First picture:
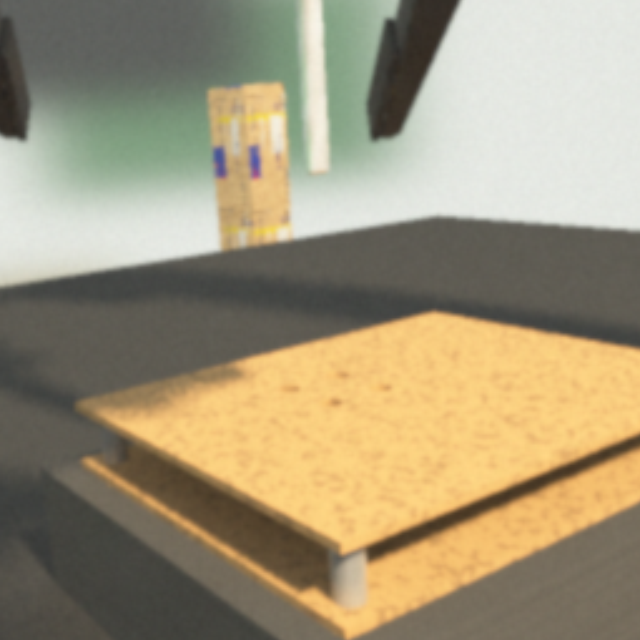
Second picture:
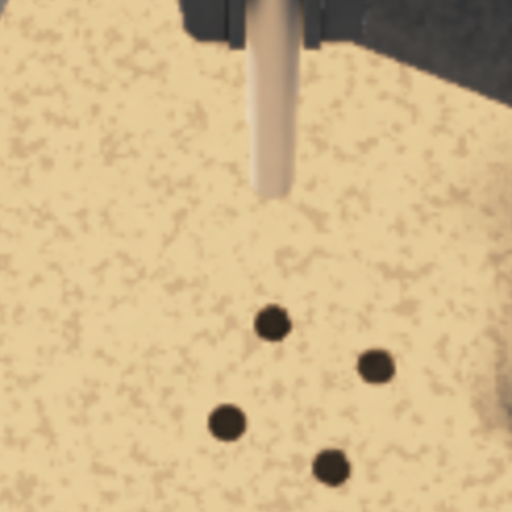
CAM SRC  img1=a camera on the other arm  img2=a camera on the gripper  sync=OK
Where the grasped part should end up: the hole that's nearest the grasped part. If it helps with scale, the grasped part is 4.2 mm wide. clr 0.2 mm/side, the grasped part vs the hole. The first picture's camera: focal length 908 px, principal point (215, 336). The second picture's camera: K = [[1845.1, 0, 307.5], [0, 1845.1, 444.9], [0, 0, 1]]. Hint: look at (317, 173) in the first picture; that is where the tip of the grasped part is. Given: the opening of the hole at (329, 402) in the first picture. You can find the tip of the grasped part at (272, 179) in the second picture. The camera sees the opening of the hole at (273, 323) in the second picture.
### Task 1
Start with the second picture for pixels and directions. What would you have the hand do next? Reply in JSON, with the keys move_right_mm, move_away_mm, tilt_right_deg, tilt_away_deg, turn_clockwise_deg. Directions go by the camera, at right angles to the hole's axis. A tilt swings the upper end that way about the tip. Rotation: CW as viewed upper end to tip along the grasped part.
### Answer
{"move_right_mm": 0.0, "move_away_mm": 0.0, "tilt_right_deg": 0, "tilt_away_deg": 0, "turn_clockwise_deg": 0}

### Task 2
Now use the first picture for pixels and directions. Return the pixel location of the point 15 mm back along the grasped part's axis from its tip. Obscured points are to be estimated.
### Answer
(313, 86)

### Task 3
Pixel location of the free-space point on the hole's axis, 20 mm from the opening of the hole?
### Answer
(324, 300)

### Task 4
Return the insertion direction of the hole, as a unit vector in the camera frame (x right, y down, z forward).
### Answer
[0.08, 0.97, 0.24]

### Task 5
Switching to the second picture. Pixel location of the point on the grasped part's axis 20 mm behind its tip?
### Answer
(273, 87)

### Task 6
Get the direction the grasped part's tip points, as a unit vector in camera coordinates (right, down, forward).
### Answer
[-0.02, 0.24, 0.97]

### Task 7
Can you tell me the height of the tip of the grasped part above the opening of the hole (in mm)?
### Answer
43.3

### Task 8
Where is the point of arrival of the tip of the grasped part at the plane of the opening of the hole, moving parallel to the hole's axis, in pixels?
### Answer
(273, 323)

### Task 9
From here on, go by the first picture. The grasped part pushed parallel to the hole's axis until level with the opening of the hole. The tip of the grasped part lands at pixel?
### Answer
(329, 402)
